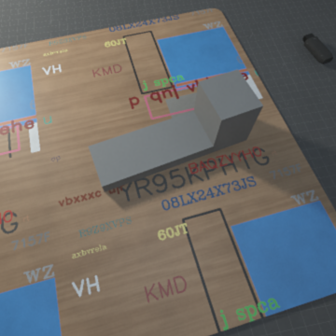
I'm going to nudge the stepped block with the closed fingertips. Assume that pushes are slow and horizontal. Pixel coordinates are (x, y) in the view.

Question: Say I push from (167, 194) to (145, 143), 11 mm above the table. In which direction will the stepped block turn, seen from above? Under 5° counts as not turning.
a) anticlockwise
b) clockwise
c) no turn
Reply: b
